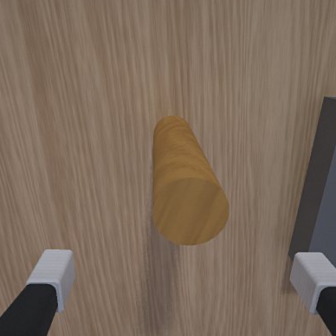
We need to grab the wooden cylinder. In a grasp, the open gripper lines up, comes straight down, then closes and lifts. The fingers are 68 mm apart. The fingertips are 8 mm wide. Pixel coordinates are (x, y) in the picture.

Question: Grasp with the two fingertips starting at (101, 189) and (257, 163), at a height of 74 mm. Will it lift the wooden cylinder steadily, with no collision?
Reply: Yes.
